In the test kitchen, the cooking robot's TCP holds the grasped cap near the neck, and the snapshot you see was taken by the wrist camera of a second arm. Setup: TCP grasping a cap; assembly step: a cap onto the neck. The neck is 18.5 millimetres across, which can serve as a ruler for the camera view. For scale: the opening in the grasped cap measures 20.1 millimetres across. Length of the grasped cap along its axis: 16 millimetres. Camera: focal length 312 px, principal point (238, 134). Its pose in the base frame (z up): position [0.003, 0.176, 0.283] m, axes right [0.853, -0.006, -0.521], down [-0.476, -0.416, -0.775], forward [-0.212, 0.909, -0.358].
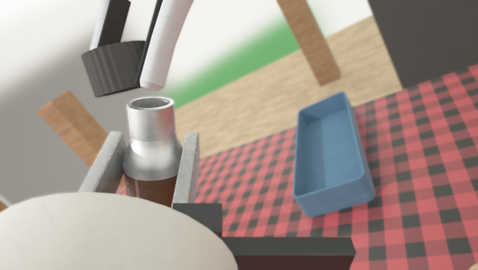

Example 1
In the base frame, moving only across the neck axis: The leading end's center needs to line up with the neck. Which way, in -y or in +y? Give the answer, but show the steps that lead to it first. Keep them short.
Move right ≈ 7.9 mm, along [0.79, 0.30, -0.53]
Move away from the camera ≈ -0.4 mm, along [-0.28, 0.95, 0.12]
y: 7.9 × 0.3 + -0.4 × 0.95 = 2.0 mm
Answer: +y
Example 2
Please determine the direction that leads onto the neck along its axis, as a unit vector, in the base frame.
[-0.54, -0.05, -0.84]
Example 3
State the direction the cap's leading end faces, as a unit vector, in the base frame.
[-0.27, -0.24, -0.93]
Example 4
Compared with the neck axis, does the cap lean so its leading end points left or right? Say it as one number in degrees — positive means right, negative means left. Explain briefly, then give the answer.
Leading end at (128, 89)
10 mm back along its center line: (120, 63)
If it were straight, that would be at (125, 63)
The difference has a component of 5.7 px left
At about 2.79 px/mm, that's 5.7 / 2.79 = 2.0 mm
Its back end leans asin(2.0 / 10) = 12° that way, so its leading end points right
Answer: +12
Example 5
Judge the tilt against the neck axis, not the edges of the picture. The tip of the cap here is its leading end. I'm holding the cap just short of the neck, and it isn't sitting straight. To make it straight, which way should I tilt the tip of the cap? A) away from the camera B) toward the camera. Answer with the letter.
A
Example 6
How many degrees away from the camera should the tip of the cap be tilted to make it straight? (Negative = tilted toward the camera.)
16°
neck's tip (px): (150, 102)
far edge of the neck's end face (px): (149, 96)
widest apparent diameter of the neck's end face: 48 px
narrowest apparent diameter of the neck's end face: 12 px
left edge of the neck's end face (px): (126, 103)
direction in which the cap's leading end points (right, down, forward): [0.25, 0.95, 0.17]
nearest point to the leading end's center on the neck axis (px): (149, 88)
